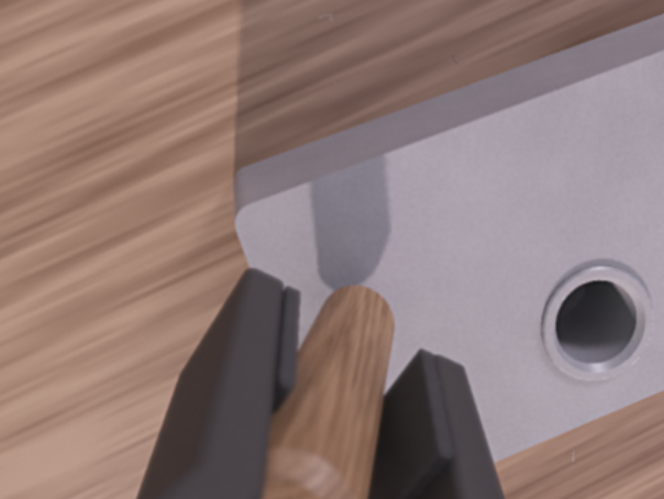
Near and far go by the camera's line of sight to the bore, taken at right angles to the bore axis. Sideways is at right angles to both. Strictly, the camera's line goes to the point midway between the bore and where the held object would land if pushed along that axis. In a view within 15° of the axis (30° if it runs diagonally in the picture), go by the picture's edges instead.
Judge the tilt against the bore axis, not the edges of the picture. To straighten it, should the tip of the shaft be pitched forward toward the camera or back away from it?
The tip should be pitched forward toward the camera.

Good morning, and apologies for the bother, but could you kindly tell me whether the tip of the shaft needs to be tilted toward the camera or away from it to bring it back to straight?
Toward

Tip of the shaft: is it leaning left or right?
Right.

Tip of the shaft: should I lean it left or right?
Left.

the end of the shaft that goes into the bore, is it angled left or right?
right

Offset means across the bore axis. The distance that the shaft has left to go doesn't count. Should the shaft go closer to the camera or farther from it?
Farther

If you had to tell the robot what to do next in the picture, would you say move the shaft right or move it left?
I'd say move it right.
